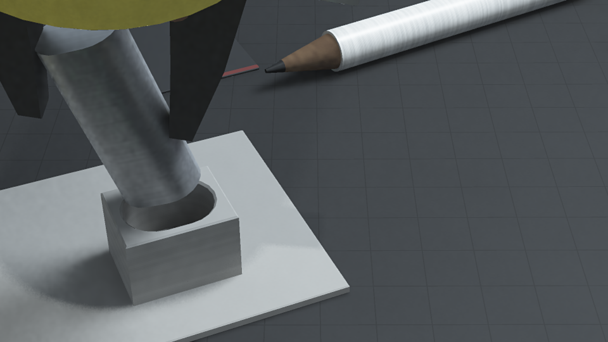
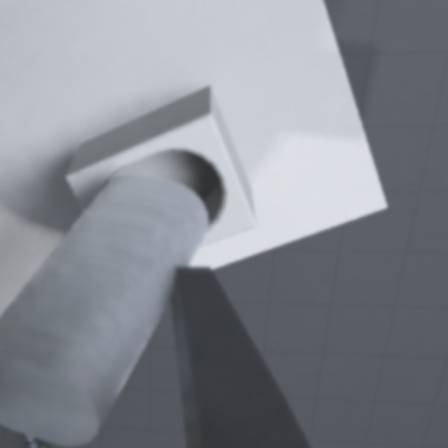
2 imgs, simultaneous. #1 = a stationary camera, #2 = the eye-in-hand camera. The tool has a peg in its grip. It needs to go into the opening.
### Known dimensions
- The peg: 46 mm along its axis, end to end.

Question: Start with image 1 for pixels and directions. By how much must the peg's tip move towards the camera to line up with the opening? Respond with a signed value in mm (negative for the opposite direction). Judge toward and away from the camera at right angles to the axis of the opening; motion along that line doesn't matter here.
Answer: 0.6
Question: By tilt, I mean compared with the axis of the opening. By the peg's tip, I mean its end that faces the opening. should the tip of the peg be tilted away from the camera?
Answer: no
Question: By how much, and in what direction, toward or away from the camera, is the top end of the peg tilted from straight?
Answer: 4° toward the camera
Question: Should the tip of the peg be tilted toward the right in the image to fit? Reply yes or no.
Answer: no
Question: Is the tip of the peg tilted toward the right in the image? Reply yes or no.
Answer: yes
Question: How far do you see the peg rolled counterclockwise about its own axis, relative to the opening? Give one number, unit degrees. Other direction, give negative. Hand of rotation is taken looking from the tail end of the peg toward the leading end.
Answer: -27
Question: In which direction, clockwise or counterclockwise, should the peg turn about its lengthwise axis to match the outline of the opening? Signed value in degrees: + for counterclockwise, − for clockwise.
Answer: 27
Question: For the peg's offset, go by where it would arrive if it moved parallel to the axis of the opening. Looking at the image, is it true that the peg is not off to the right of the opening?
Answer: Yes
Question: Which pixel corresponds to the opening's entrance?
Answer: (168, 204)
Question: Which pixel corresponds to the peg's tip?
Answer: (161, 183)
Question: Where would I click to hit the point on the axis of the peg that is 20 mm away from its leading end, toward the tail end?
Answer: (127, 121)
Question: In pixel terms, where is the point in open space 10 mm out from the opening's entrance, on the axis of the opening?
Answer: (164, 170)
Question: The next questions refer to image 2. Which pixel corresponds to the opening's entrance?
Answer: (160, 202)
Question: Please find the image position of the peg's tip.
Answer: (152, 214)
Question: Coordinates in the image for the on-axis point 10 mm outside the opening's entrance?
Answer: (157, 227)
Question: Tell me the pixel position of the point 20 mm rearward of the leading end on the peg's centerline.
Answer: (107, 282)
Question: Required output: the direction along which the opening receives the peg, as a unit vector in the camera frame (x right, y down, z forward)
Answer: [0.16, -0.54, 0.83]
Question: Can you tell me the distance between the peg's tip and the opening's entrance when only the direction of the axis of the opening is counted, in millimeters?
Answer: 5.9
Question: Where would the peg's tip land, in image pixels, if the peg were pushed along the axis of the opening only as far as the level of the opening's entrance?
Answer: (154, 200)
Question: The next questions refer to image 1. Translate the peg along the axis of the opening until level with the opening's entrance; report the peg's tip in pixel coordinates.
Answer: (164, 202)
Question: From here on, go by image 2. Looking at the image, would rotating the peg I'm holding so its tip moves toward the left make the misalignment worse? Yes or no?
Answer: No
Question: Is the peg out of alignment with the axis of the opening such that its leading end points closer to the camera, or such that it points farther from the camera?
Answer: closer
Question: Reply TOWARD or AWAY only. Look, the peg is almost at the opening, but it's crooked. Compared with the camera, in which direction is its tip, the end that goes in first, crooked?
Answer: TOWARD
